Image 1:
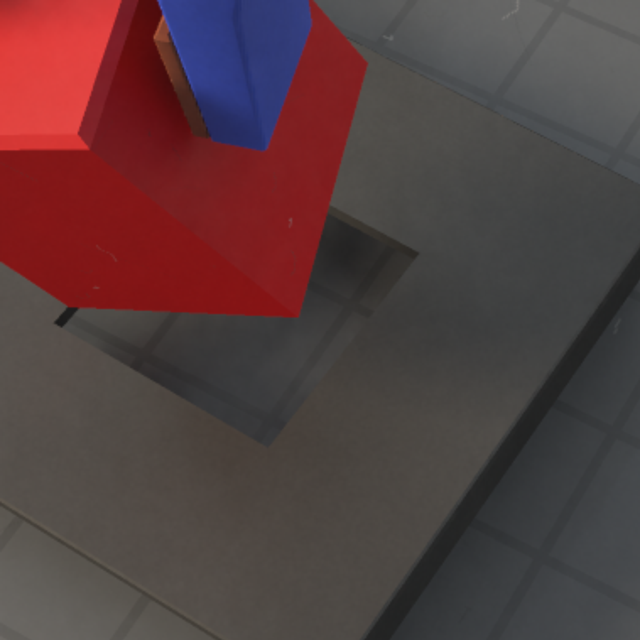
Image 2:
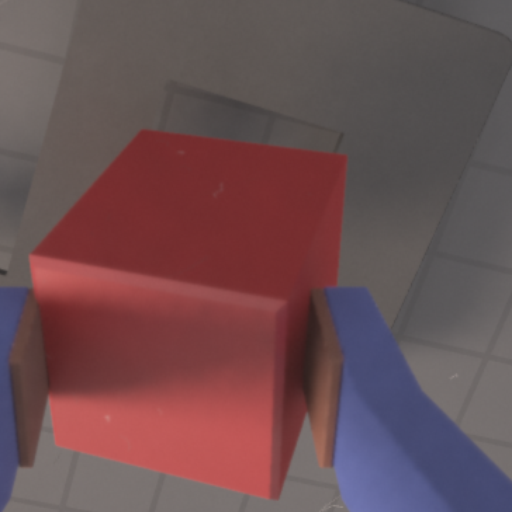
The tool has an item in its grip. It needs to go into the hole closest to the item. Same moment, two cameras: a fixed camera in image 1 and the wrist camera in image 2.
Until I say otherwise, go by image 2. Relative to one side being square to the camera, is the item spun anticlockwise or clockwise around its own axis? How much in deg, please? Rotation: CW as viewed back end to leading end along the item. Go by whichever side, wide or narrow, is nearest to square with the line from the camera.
23.5 degrees anticlockwise
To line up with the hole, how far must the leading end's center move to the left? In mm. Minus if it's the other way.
1.1
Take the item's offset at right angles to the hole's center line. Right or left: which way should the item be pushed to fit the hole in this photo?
It should be pushed to the left.
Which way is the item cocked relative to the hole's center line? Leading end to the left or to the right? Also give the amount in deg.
23.1 degrees right
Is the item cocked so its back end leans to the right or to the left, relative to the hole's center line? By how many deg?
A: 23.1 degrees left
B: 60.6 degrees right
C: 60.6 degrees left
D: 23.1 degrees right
A
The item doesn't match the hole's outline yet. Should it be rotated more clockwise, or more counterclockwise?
It should be rotated more clockwise.
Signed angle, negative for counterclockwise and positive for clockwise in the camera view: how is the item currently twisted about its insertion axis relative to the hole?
-17.8°
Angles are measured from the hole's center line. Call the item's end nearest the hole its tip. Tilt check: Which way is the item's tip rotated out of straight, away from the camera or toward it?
The tip is rotated 4.8° toward the camera.
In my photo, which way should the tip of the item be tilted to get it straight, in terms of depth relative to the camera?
Away from the camera
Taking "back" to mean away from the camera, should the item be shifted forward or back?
back
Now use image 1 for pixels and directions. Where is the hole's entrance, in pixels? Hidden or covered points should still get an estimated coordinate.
[239, 287]
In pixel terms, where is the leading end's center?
[221, 190]
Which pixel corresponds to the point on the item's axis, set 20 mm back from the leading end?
[137, 117]
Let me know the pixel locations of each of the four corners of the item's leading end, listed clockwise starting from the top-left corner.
[154, 81], [362, 75], [297, 312], [84, 303]
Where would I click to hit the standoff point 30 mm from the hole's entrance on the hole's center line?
[206, 169]
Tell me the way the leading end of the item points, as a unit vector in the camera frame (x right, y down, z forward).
[0.38, 0.36, 0.85]
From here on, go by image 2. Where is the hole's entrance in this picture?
[226, 191]
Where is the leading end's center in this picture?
[241, 228]
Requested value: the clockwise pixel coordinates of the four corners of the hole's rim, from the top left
[167, 78], [344, 133], [280, 293], [113, 246]
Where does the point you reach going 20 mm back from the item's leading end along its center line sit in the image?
[209, 286]
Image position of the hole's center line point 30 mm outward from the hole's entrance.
[239, 244]
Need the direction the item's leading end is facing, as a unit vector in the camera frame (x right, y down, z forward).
[0.34, -0.49, 0.80]
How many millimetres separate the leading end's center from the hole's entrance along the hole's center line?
24.2 mm
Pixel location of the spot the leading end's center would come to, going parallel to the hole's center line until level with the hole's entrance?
[231, 187]
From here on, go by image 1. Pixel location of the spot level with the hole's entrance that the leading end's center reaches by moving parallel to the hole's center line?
[246, 284]
